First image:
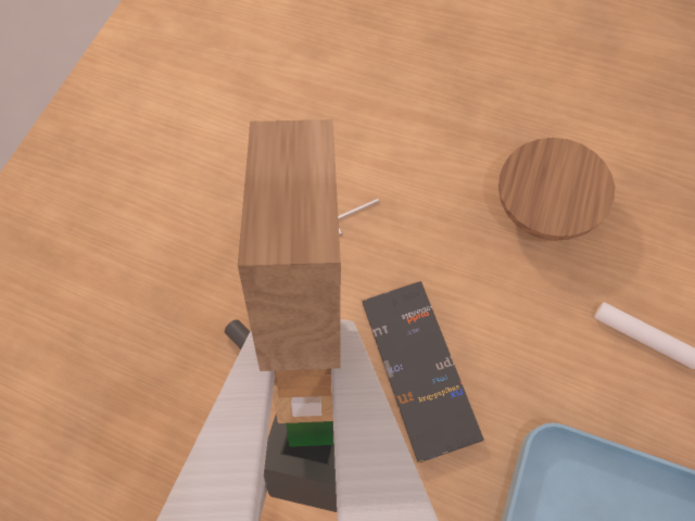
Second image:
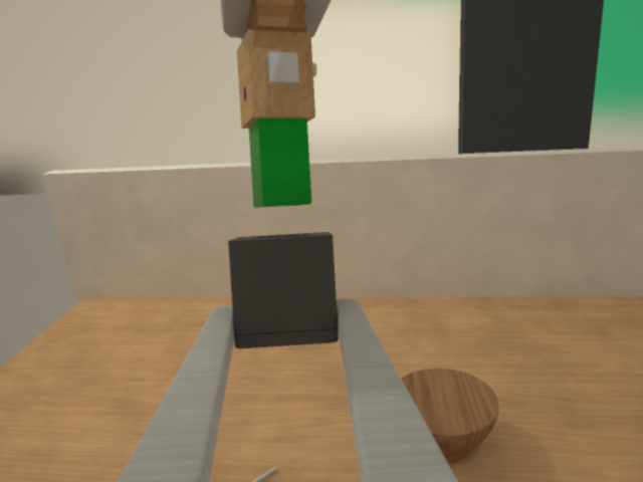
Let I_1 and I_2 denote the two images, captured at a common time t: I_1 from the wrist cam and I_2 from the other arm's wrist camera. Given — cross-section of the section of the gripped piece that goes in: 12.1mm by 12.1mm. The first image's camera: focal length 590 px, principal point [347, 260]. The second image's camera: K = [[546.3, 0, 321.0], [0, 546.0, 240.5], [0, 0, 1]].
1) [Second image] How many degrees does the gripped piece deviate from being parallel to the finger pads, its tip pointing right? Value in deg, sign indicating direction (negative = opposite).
0
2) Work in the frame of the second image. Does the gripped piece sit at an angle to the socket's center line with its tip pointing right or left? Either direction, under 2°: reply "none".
none
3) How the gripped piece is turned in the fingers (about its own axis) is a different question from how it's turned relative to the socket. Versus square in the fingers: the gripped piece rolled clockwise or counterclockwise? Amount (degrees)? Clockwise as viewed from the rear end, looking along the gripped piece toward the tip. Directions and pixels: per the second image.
0°
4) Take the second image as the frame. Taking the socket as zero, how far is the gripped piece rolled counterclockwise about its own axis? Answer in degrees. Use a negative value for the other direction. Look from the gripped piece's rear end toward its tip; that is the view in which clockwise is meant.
+16
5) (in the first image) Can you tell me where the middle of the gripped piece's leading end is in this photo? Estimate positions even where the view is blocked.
[311, 425]
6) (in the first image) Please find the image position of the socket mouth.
[310, 436]
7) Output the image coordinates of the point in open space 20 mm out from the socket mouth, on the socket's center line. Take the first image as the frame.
[307, 406]
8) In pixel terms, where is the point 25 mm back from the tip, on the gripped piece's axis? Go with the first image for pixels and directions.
[307, 384]
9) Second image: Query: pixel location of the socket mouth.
[282, 236]
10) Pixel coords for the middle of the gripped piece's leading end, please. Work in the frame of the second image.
[281, 206]
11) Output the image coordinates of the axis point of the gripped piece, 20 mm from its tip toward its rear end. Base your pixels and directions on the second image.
[277, 125]
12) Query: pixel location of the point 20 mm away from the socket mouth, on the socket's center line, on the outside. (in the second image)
[277, 156]
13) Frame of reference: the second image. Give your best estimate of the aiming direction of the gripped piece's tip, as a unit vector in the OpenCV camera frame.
[0.05, 1.00, 0.05]
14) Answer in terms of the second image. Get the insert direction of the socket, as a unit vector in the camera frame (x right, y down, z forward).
[0.06, 1.00, 0.05]
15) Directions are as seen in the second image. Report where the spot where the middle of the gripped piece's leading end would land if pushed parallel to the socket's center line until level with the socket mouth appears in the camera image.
[283, 235]
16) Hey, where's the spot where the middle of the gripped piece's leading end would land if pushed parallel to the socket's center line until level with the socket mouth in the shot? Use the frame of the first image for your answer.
[312, 436]
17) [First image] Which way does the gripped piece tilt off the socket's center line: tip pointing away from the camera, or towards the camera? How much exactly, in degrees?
0°
